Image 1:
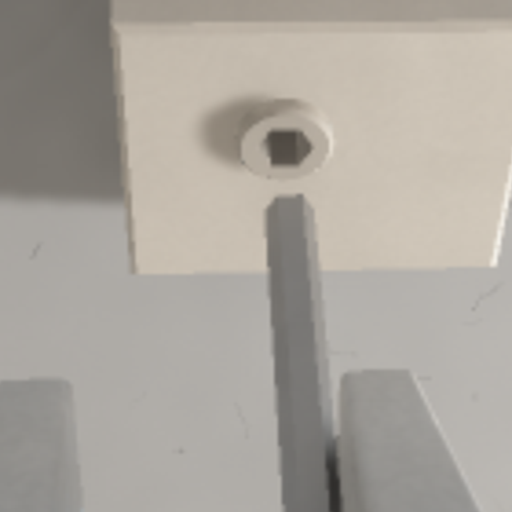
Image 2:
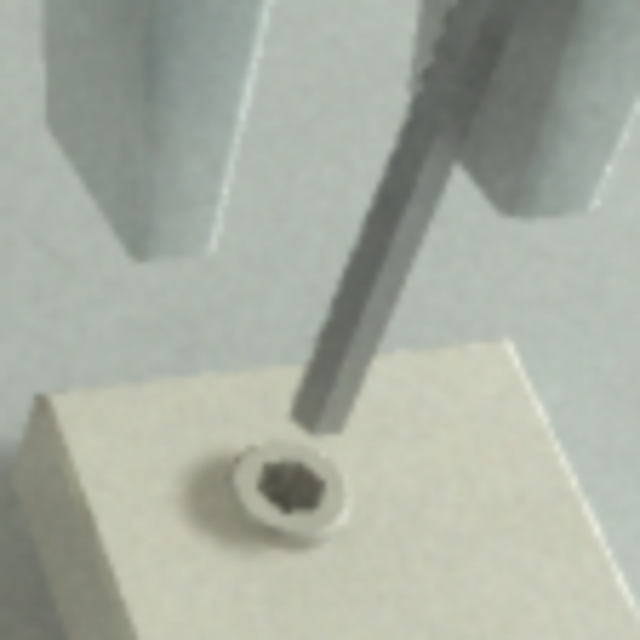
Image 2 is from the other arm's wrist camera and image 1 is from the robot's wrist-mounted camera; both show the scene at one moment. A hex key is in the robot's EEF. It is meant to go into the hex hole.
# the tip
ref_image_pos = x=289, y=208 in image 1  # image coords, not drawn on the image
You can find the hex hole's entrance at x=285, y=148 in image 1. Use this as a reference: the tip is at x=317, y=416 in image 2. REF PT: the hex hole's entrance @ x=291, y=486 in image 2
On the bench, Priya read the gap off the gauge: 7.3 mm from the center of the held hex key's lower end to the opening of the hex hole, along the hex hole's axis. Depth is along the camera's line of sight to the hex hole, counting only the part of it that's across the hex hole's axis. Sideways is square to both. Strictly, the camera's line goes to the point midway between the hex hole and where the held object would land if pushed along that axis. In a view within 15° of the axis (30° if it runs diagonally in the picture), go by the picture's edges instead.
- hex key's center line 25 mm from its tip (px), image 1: x=308, y=461
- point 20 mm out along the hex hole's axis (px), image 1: x=299, y=329
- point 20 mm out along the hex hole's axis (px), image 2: x=372, y=291
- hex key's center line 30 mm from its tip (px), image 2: x=449, y=92
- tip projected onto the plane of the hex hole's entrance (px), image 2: x=289, y=484
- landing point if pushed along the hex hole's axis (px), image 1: x=284, y=146

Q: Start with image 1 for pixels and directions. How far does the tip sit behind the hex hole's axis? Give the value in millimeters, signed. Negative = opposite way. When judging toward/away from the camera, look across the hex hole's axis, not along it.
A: -0.2

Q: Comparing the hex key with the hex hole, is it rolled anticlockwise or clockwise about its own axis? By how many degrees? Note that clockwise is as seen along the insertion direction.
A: 0 deg

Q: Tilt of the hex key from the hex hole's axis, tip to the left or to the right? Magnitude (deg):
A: 0 deg

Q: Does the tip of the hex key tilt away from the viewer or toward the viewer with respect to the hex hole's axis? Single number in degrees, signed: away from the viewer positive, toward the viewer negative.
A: 0
